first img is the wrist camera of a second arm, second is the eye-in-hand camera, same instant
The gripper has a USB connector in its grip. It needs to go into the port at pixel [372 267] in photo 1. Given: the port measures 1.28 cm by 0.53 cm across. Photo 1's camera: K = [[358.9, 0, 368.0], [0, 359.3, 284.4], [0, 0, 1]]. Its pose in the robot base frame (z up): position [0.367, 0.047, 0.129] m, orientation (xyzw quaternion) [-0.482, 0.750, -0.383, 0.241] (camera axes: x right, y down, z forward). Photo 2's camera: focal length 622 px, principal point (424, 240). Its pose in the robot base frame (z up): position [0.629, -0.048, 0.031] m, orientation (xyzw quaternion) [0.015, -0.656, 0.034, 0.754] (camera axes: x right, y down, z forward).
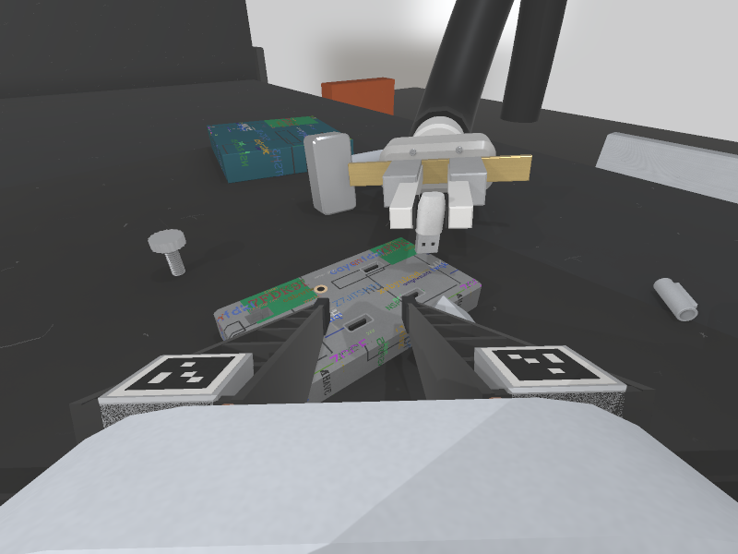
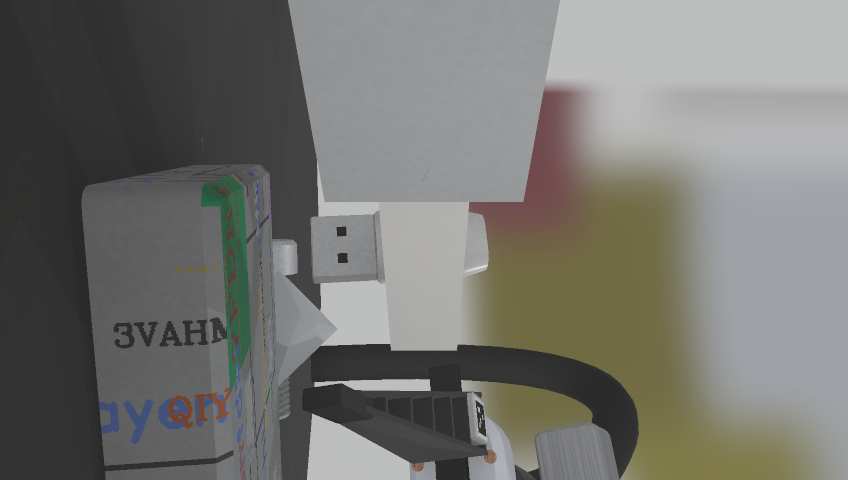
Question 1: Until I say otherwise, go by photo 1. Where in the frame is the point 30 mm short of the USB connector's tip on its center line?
(432, 199)
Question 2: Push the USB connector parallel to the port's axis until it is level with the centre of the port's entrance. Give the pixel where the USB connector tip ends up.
(424, 266)
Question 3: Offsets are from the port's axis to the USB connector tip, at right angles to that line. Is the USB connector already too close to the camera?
No
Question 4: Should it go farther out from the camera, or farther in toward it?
Farther in toward the camera, 4 mm.
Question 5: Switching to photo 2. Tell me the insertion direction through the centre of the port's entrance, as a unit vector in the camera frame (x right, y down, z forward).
[-0.99, 0.02, -0.14]
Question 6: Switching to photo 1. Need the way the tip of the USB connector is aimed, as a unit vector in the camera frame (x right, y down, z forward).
[-0.02, 0.82, 0.57]
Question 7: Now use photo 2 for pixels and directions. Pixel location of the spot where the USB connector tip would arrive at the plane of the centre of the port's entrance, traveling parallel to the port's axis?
(256, 251)
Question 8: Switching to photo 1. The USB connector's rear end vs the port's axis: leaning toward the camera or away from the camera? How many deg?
Away, 1.5 degrees
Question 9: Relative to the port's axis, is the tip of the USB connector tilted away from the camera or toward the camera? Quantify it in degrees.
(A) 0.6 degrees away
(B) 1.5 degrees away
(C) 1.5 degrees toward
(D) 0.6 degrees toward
C
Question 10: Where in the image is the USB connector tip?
(426, 251)
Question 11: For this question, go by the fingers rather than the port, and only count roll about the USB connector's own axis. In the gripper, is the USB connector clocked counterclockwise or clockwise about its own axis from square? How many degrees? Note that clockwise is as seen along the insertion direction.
Counterclockwise, 18.2 degrees
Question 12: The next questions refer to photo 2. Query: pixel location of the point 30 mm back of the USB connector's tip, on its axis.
(468, 242)
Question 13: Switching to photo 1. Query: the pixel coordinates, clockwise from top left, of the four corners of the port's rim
(360, 268), (377, 261), (383, 265), (366, 273)
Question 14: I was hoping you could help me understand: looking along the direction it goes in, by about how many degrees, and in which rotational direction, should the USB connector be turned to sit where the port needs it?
30.1° counterclockwise
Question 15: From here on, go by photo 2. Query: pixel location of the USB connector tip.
(312, 250)
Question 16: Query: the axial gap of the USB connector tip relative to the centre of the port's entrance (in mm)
10 mm
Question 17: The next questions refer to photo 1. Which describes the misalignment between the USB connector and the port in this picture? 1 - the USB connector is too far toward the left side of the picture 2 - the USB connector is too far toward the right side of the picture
2
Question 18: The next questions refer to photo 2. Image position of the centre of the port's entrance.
(249, 415)
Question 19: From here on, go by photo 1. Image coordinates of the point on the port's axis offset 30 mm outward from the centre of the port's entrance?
(372, 219)
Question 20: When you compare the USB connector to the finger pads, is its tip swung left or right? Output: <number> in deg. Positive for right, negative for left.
-6.5
